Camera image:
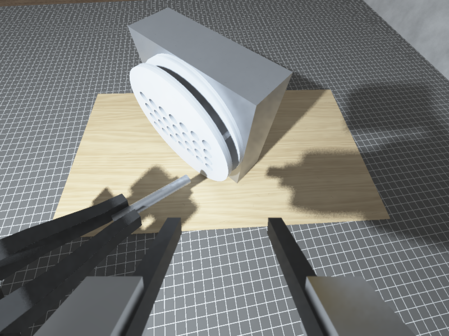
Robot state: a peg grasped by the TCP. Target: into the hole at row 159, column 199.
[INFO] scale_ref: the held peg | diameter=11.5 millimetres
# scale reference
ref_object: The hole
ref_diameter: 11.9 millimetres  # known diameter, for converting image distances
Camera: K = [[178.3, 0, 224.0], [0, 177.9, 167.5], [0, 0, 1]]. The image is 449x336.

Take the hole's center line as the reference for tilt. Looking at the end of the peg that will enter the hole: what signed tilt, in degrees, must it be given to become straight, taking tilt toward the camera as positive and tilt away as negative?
6°

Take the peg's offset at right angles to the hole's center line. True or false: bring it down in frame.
False

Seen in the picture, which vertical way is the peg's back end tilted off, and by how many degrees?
Up, 14°

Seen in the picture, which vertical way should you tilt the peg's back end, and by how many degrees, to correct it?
Down, 14°
